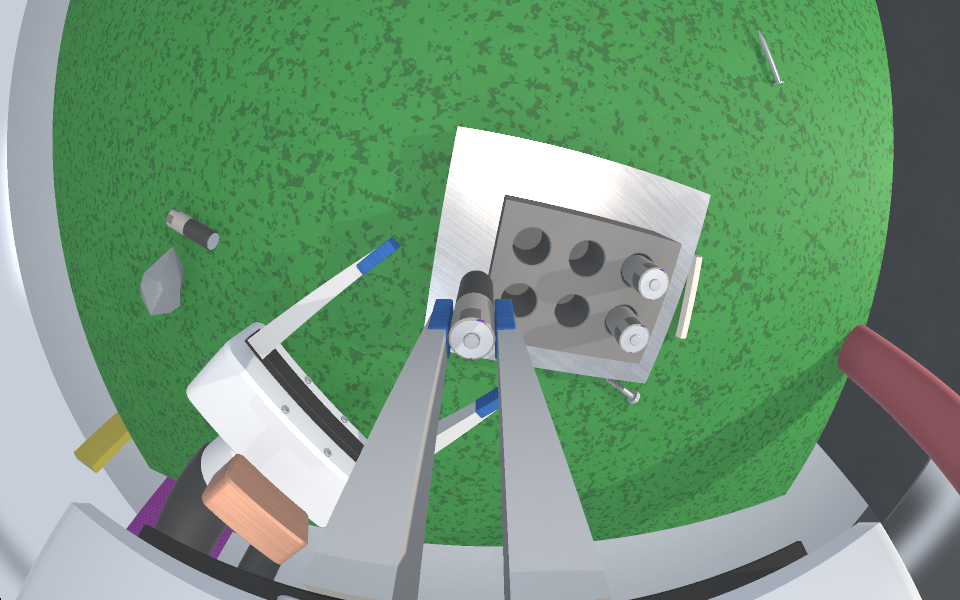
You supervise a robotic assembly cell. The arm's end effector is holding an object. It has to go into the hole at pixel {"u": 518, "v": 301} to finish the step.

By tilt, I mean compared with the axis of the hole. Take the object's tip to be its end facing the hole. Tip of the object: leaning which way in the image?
Left
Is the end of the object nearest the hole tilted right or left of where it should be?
left
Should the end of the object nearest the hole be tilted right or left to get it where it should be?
right
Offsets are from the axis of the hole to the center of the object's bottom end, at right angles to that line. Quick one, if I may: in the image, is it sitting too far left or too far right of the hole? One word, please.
left
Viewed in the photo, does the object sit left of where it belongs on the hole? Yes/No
Yes
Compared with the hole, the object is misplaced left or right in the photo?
Left
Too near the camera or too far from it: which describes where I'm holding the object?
Too near the camera.
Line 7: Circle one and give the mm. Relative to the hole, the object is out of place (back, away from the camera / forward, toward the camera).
Forward, toward the camera, 9 mm
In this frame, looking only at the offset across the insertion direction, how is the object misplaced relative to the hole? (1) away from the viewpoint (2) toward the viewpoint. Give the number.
2
